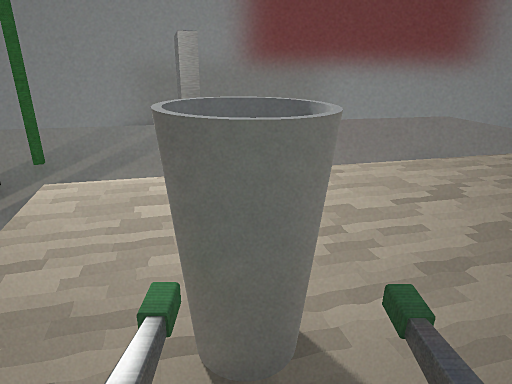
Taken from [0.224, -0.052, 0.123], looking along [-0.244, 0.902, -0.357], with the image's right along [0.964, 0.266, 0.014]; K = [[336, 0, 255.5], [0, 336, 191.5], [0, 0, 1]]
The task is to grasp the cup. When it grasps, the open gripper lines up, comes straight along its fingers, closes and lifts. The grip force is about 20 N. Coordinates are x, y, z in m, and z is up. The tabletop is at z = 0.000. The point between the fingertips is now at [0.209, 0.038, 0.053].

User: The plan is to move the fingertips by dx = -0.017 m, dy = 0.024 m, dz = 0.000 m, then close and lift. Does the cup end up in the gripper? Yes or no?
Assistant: Yes
